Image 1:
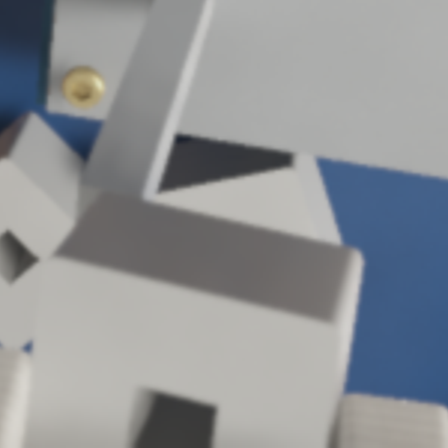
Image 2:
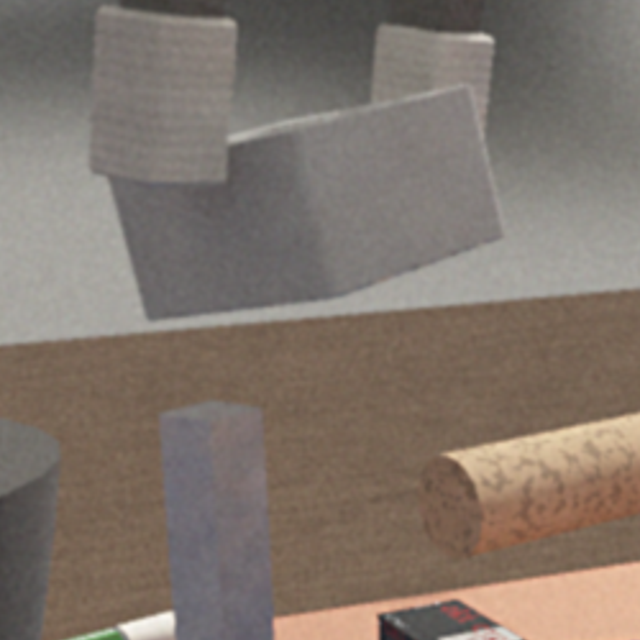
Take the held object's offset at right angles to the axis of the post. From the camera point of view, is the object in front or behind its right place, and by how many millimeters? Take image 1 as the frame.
Behind, 2.2 mm
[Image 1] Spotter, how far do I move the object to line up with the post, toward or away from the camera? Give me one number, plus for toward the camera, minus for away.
+2.2 mm
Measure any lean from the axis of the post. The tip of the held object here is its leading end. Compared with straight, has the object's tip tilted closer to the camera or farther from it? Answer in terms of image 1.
Farther from the camera.
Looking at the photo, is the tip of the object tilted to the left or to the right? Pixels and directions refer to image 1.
To the right.
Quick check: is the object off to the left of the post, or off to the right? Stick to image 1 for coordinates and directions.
It's off to the right.
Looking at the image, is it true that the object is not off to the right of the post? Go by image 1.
No
